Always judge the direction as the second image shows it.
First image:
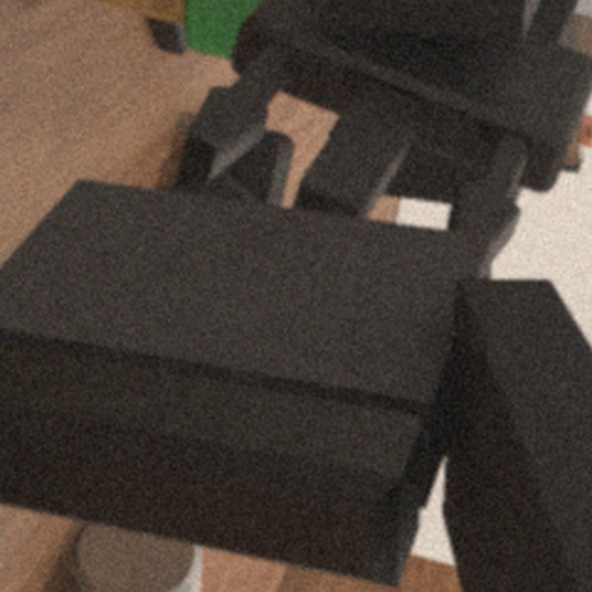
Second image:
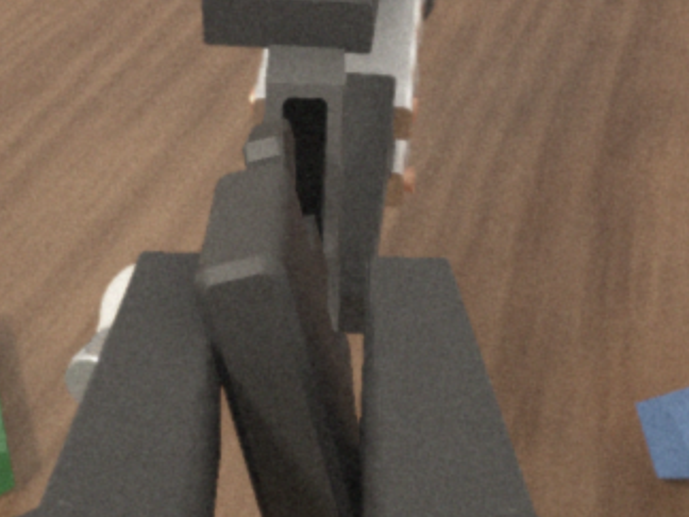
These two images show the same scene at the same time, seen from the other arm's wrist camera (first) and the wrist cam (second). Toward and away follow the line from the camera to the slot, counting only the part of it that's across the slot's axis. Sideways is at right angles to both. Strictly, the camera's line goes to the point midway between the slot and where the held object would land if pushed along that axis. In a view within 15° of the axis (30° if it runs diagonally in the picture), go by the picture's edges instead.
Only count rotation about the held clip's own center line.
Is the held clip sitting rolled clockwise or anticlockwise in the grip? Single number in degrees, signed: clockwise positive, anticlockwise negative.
-16
